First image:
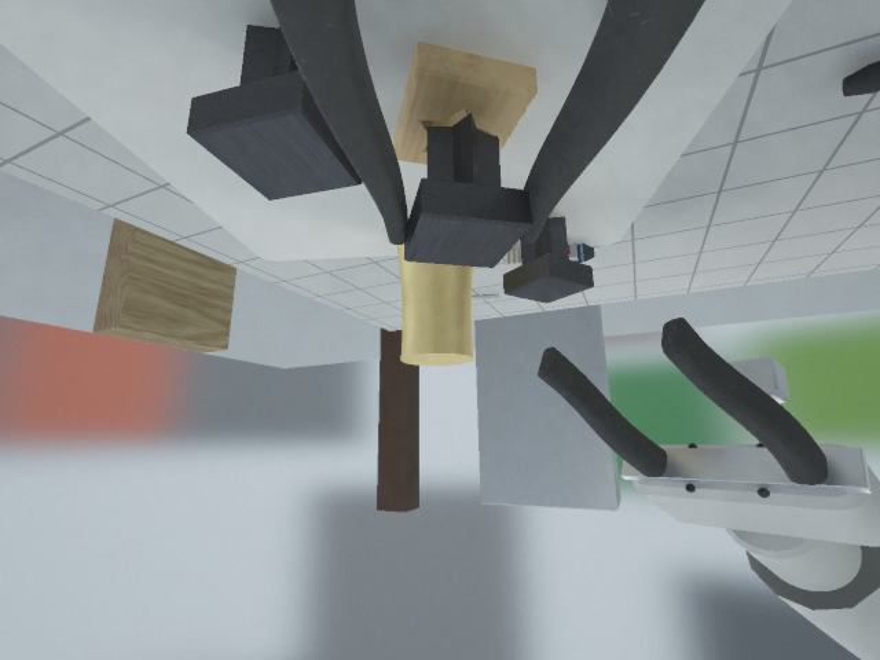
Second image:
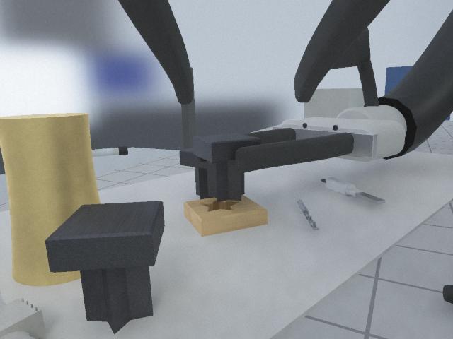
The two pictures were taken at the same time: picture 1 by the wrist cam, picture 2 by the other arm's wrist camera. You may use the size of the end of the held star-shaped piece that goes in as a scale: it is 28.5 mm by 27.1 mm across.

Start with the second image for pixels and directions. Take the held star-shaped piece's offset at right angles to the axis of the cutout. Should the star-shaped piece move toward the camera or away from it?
toward

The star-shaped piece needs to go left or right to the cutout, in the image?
Left
